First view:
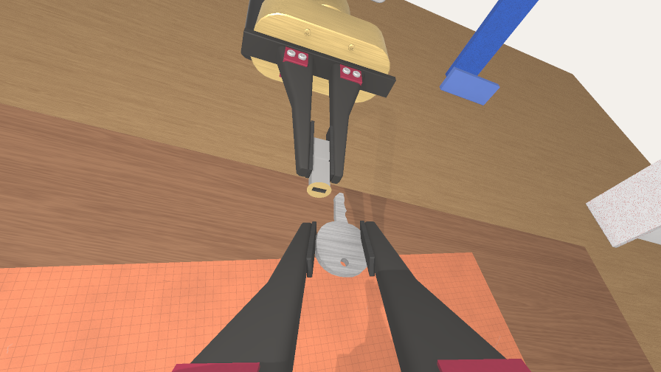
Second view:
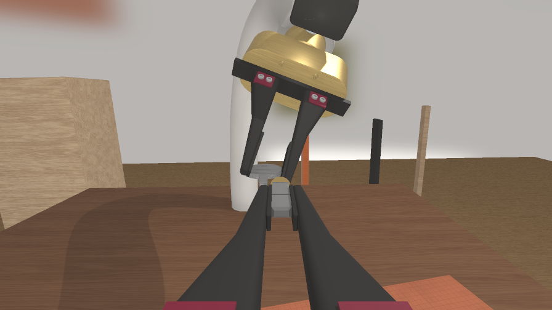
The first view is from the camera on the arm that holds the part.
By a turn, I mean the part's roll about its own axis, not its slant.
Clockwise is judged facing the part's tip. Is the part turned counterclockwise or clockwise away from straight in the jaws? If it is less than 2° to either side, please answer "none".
counterclockwise
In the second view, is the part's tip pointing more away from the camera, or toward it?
toward
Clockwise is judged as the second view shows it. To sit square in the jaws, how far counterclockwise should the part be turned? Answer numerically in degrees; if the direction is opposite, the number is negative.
-20
